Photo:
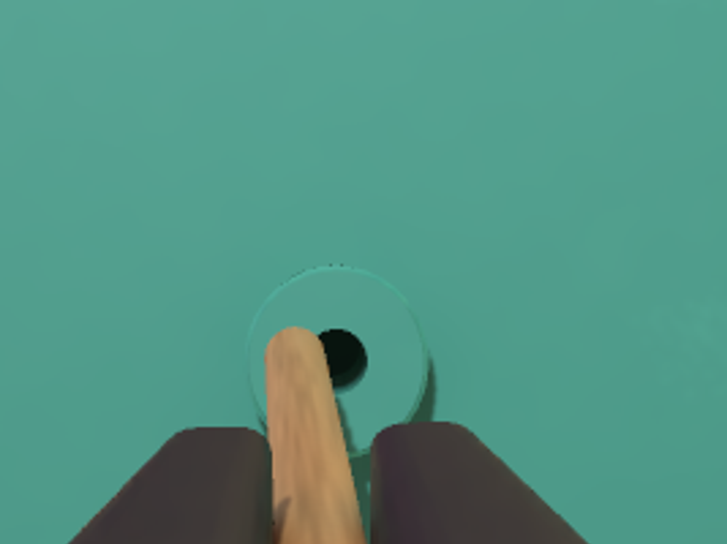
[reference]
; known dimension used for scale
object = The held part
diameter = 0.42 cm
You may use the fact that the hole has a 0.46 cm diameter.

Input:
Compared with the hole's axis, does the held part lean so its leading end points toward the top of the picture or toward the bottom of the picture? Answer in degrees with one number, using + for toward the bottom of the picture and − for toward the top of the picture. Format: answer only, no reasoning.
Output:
-8
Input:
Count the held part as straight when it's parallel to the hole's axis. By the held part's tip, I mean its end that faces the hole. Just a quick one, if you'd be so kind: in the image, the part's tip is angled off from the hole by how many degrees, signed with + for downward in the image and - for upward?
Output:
-8°
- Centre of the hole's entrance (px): [336, 361]
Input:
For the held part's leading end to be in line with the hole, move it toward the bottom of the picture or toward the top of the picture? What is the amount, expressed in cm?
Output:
Down, 0.05 cm
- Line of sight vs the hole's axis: 2°
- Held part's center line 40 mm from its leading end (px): [314, 505]
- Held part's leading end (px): [294, 357]
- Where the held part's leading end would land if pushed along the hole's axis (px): [295, 354]
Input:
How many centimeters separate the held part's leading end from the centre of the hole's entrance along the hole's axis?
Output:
Hard to tell from nearly end-on: probably 0.00 to 1.10 cm. A look from the side would help.
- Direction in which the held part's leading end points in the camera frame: [-0.05, 0.13, 0.99]
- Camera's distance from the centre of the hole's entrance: 14.4 cm
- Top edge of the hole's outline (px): [336, 328]
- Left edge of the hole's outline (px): [305, 361]
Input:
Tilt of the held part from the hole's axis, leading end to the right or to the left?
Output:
Left
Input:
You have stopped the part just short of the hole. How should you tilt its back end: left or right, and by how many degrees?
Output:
Left, 2°
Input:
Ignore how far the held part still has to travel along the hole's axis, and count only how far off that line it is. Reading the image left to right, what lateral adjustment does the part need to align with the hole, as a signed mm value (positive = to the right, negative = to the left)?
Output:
+2.9 mm
